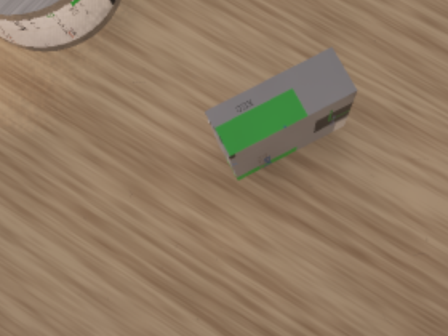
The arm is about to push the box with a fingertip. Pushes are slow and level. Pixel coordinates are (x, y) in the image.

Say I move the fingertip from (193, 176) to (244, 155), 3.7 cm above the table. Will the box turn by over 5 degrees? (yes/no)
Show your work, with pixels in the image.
In the image, it goes mostly right.
The center of mass is at (281, 119). Projected to the push's height, it's at (281, 107).
The push's line passes below the center of mass.
Pushing right, below the center of mass, turns it counterclockwise.
Answer: yes
